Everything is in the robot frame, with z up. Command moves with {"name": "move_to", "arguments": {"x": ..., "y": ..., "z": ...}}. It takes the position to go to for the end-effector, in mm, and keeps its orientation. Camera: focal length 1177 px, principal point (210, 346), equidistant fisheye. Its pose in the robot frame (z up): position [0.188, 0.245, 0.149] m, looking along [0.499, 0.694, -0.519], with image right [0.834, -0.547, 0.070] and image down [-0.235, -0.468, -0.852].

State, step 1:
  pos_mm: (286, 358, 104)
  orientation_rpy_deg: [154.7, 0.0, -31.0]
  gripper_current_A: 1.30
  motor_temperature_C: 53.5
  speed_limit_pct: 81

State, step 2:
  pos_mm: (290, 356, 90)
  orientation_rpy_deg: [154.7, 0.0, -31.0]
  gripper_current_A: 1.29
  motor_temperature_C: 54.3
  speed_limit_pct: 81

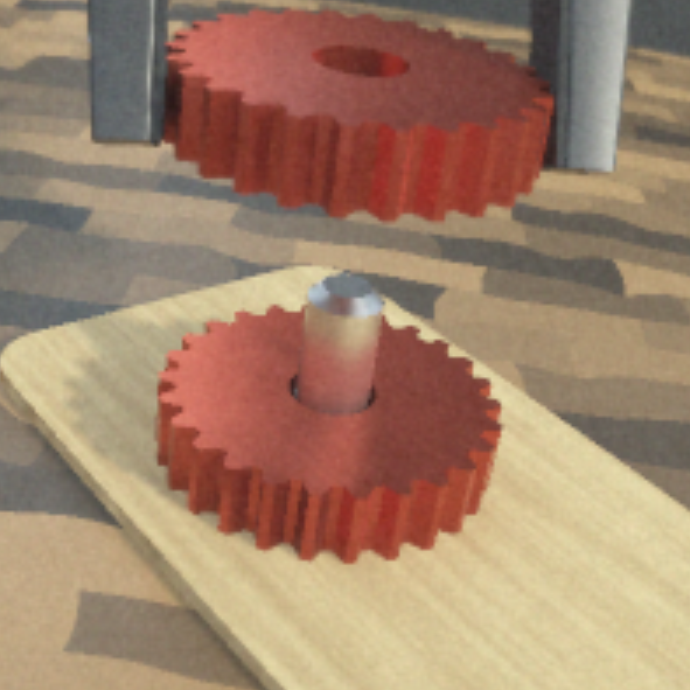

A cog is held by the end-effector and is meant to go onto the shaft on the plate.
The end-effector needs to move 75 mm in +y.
{"name": "move_to", "arguments": {"x": 290, "y": 431, "z": 90}}

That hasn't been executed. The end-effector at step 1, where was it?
(286, 358, 104)

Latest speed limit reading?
81%

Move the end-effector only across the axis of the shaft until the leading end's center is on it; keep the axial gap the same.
{"name": "move_to", "arguments": {"x": 290, "y": 352, "z": 90}}
